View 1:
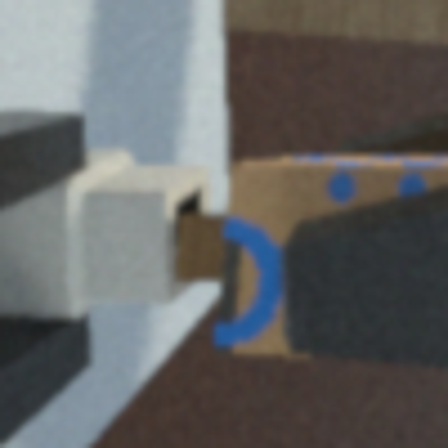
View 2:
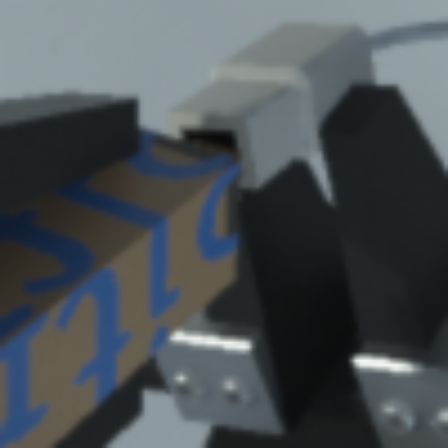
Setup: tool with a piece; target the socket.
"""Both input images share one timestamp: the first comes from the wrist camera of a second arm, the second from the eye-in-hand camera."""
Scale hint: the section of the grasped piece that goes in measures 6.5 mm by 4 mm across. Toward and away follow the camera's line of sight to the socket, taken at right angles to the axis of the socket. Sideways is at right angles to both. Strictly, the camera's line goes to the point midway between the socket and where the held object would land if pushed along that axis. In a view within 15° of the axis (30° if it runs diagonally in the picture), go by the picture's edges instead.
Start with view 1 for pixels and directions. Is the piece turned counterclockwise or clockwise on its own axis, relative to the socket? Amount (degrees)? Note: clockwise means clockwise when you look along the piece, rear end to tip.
clockwise, 14°

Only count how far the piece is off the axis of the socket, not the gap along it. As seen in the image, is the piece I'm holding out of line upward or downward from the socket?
downward

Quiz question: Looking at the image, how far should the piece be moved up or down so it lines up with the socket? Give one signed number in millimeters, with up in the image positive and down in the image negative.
+1 mm

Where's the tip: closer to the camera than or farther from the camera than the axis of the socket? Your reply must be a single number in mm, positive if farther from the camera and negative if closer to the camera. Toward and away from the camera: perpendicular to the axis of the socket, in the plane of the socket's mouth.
-1

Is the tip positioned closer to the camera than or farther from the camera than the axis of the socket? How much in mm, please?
closer, 1 mm
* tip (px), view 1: [185, 246]
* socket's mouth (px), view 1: [189, 232]
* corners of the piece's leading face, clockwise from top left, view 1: [179, 215], [198, 211], [192, 276], [172, 281]
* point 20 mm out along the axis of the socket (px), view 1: [370, 235]
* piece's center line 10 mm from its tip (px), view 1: [276, 247]
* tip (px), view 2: [218, 159]
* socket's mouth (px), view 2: [211, 150]
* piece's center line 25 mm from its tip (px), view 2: [48, 290]
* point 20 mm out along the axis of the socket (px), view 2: [78, 247]
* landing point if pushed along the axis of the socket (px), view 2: [219, 159]
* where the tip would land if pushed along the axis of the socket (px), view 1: [184, 246]

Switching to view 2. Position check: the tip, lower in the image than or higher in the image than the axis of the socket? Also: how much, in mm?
lower, 1 mm

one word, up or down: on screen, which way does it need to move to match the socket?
up
